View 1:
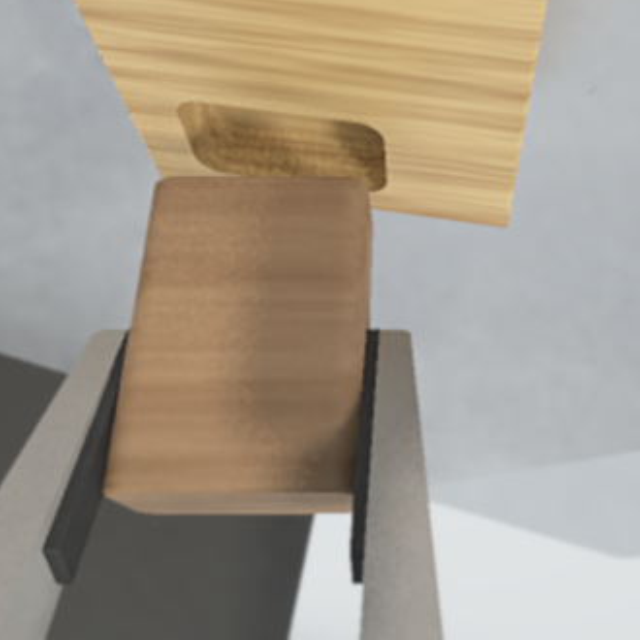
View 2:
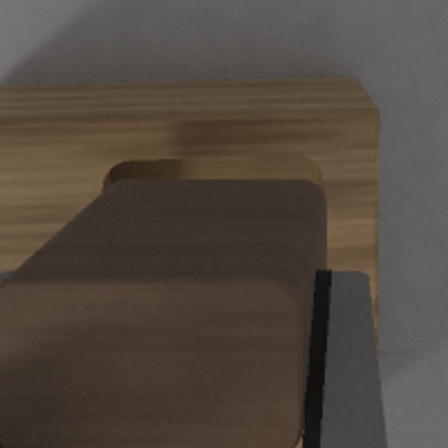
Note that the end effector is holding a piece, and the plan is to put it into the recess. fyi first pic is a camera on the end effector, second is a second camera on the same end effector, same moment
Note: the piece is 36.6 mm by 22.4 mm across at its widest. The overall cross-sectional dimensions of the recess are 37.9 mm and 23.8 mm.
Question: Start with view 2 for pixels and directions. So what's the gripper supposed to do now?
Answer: Swing the piece's back end 9° right and 2° farther from the camera, pivoting on its leading end. Then push it straight in.

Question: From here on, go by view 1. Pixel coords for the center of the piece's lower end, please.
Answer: (268,205)

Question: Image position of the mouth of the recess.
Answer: (285,149)

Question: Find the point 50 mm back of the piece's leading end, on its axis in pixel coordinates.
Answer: (239,501)

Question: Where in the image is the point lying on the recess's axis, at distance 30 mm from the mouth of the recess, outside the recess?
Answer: (243,297)

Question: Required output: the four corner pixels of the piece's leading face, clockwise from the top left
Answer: (152,176), (364,176), (371,230), (183,230)

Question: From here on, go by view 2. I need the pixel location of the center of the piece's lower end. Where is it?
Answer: (216,244)

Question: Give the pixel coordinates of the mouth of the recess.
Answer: (215,223)

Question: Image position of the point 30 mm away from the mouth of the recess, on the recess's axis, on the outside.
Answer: (213,287)

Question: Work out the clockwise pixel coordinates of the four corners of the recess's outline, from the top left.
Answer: (100,161), (322,153), (324,281), (107,293)

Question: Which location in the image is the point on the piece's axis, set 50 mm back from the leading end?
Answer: (145,370)

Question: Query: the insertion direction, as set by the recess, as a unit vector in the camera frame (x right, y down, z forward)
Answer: [-0.15, -0.19, 0.97]

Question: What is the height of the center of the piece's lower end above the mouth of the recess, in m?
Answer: 0.012 m

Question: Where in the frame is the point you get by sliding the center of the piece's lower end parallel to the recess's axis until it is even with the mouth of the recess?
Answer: (216,221)

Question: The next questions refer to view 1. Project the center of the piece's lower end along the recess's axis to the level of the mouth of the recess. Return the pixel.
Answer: (284,149)

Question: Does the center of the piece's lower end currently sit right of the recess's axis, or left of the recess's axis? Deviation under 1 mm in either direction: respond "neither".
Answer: neither
